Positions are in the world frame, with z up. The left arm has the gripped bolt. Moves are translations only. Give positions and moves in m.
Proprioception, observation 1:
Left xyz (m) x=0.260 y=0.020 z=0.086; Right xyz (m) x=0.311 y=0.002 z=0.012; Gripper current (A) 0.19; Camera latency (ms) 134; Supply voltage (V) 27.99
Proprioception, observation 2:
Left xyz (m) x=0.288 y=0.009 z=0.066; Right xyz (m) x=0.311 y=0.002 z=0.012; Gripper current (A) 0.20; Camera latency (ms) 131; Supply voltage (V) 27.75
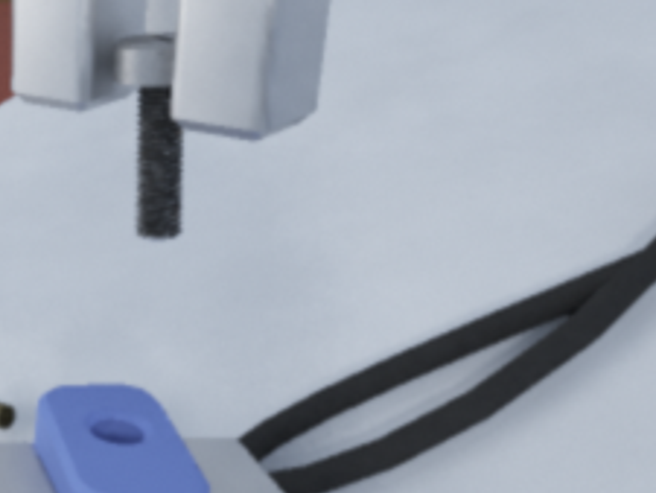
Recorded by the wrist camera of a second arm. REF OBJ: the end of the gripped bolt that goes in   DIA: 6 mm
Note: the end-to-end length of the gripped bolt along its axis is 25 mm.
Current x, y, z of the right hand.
x=0.311 y=0.002 z=0.012
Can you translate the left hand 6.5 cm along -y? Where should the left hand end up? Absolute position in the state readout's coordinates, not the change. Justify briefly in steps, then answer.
Now at x=0.288 y=0.009 z=0.066
Move by x=0.000 y=-0.065 z=0.000
x: 0.288 + 0.000 = 0.288
y: 0.009 - 0.065 = -0.056
z: 0.066 + 0.000 = 0.066
Final answer: x=0.288 y=-0.056 z=0.066
